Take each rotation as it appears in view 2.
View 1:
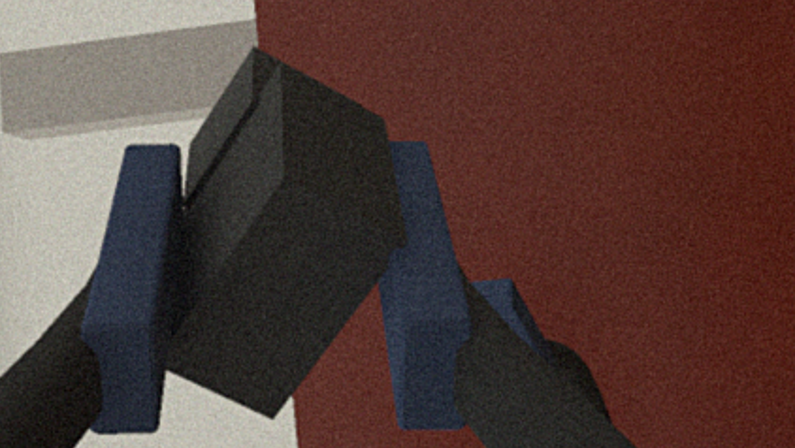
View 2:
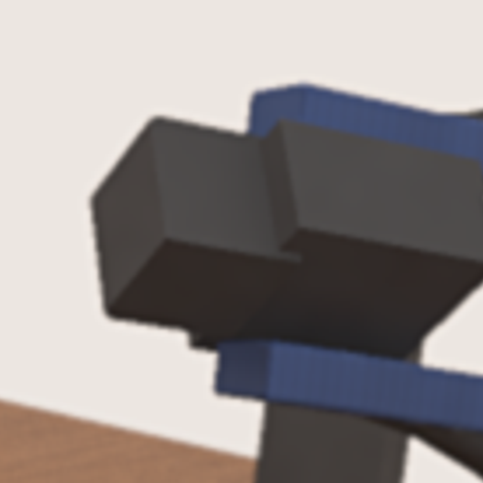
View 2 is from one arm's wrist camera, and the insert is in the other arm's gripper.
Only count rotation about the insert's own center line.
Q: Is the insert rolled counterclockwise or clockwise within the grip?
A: counterclockwise
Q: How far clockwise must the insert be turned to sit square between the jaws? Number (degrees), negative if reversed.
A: 31.6
